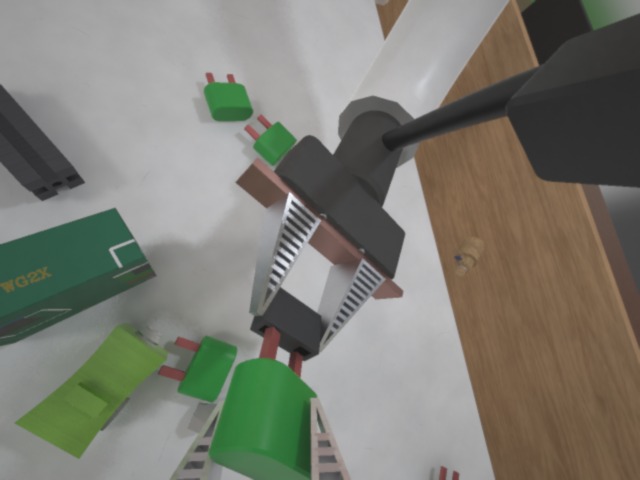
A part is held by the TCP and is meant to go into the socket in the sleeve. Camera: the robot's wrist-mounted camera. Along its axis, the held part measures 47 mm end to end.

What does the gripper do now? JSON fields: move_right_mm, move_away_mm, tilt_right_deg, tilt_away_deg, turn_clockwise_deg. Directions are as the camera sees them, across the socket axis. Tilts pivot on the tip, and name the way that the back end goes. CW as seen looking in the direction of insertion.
{"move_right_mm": 0.0, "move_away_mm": 0.0, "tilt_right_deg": 0, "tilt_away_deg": -2, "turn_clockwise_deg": -19}
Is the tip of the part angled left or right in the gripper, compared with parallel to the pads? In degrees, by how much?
Right, 5°
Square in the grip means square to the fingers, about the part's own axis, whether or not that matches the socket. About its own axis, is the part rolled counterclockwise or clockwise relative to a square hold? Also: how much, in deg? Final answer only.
Counterclockwise, 28°
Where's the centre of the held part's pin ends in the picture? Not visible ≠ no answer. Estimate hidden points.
[285, 343]
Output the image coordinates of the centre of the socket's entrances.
[285, 342]
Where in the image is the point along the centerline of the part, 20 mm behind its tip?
[278, 386]
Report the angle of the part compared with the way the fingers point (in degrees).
5°
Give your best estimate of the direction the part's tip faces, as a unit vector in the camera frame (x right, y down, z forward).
[0.05, -0.60, 0.80]
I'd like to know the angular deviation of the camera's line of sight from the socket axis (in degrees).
57°
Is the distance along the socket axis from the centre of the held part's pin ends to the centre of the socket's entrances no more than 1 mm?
Yes
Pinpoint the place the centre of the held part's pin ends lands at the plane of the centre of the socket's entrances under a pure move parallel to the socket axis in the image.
[285, 342]
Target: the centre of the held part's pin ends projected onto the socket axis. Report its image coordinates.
[285, 343]
